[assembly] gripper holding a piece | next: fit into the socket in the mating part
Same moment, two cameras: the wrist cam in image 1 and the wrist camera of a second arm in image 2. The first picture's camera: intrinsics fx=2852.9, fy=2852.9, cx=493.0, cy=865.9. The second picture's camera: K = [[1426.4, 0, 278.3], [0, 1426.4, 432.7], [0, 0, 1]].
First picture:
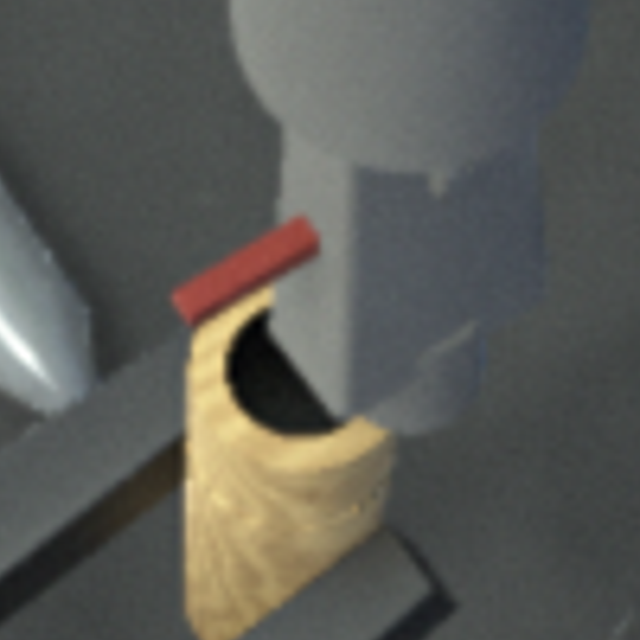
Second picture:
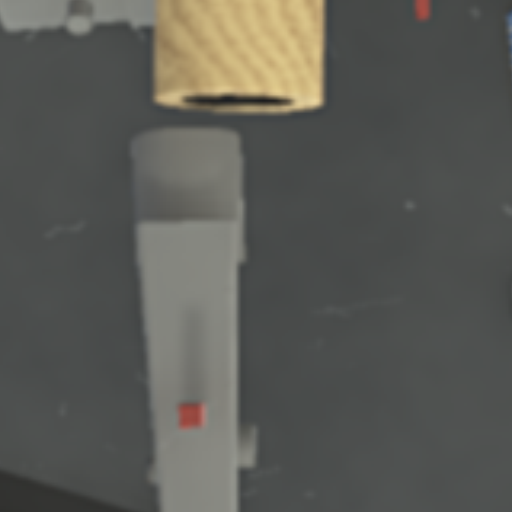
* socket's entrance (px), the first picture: (299, 369)
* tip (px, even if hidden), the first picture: (409, 368)
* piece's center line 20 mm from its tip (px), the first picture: (410, 219)
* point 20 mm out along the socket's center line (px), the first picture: (315, 224)
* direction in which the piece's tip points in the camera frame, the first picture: [-0.03, 0.28, 0.96]
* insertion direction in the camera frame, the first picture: [-0.11, 0.27, 0.96]
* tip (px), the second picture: (185, 136)
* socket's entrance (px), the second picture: (238, 101)
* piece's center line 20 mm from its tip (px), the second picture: (193, 353)
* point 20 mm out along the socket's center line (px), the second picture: (234, 327)
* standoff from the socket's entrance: 2.6 mm
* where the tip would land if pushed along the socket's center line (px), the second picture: (186, 107)
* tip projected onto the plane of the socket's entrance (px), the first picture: (406, 385)
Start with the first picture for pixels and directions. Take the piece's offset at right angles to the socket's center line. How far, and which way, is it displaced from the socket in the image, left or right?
7.2 mm right
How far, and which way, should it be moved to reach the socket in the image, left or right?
7.2 mm left
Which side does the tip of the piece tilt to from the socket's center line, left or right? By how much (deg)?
5° right
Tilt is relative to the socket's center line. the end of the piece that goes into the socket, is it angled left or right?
right
